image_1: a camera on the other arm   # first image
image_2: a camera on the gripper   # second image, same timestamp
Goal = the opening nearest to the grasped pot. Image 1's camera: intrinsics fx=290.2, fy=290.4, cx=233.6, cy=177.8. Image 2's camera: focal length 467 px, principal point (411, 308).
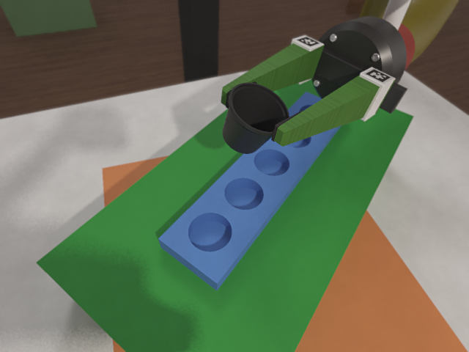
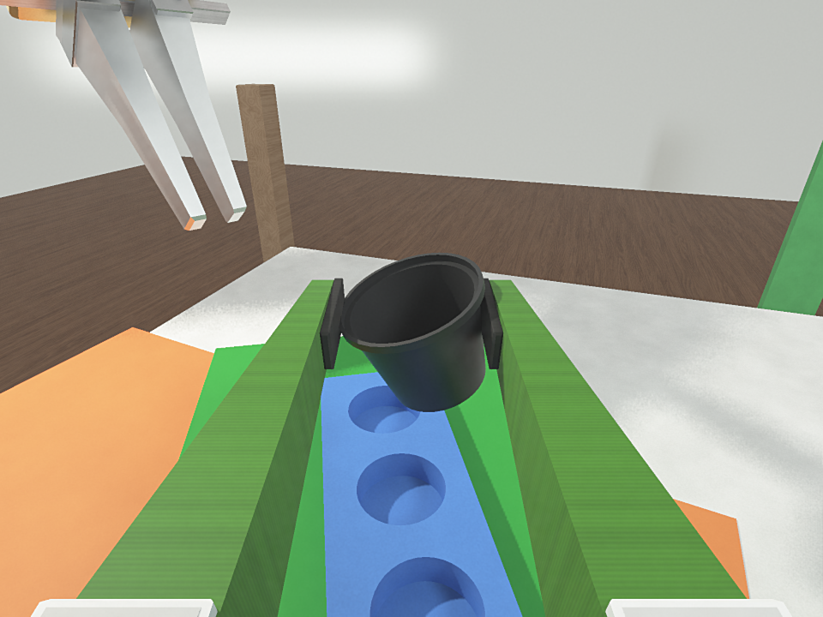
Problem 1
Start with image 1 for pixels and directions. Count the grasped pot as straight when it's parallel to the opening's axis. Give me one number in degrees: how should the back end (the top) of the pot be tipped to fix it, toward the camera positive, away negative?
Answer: -6°
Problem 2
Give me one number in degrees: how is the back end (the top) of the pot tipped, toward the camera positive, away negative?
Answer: +6°
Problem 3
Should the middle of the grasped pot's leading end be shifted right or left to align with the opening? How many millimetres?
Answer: Right, 6.3 mm
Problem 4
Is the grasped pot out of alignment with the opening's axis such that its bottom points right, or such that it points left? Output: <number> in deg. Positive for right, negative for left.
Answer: -18
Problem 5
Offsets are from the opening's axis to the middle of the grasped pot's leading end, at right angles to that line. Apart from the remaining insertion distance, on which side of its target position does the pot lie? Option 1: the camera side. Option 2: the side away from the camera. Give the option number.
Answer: 2
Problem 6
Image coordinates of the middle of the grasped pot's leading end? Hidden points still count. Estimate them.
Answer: (241, 136)
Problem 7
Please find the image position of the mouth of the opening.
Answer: (244, 193)
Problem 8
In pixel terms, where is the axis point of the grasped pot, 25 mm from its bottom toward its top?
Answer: (258, 109)
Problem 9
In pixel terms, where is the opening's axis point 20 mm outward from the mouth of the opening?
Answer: (246, 175)
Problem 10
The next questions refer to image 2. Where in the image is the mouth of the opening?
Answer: (401, 486)
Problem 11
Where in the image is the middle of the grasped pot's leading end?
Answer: (438, 374)
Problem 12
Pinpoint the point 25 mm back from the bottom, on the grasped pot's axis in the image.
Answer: (411, 302)
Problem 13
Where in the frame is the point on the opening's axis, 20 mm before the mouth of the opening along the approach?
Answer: (400, 439)
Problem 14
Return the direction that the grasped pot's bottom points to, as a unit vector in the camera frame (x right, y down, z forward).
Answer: [0.30, 0.77, 0.56]
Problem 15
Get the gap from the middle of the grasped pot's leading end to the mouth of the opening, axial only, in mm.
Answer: 46.2 mm
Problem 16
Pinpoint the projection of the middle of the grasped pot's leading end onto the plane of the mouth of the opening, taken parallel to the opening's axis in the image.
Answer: (434, 493)
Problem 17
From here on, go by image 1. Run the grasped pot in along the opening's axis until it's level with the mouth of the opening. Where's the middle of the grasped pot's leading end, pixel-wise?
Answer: (236, 182)
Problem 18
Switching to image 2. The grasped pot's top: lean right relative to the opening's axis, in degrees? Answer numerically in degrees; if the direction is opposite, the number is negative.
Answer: -17
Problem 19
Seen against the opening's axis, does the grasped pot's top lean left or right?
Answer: Left
